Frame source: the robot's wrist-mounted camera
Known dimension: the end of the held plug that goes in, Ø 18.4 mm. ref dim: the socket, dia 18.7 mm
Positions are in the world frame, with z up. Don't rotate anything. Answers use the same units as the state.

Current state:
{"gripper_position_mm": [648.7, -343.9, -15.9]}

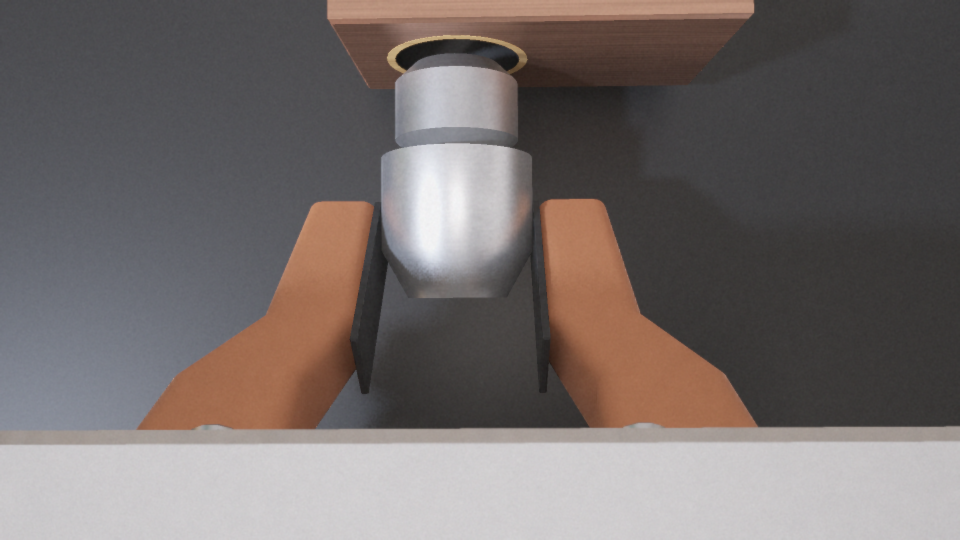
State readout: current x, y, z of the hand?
[648.7, -343.9, -15.9]
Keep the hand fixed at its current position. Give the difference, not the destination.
[0.0, 0.0, 0.0]
